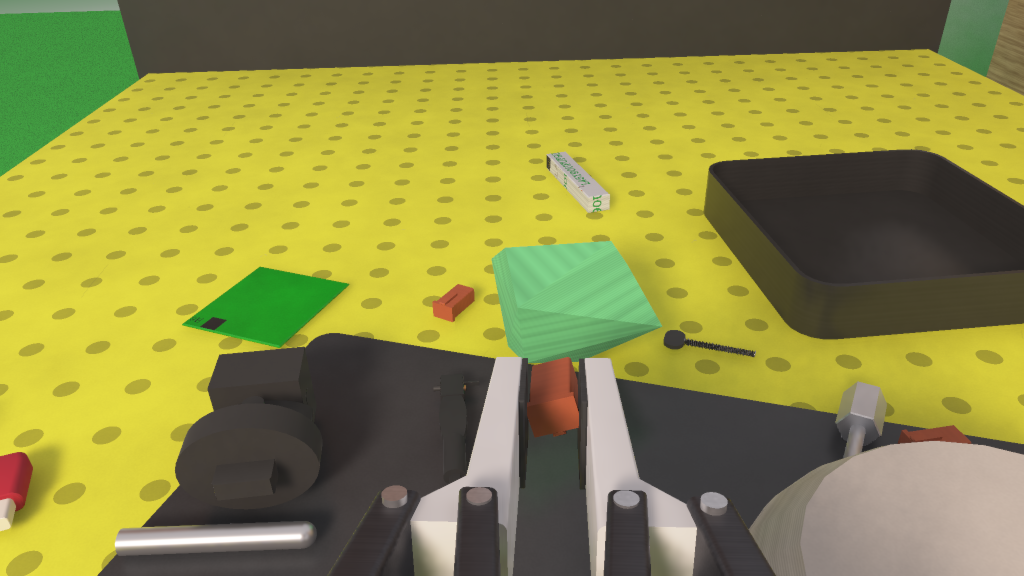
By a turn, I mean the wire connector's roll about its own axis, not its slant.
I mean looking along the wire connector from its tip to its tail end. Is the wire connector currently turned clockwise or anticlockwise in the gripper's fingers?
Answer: Clockwise

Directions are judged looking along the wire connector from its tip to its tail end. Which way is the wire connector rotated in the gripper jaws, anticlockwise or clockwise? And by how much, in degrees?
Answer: 16° clockwise

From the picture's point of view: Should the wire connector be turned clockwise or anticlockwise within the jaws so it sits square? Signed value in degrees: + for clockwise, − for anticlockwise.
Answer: 16
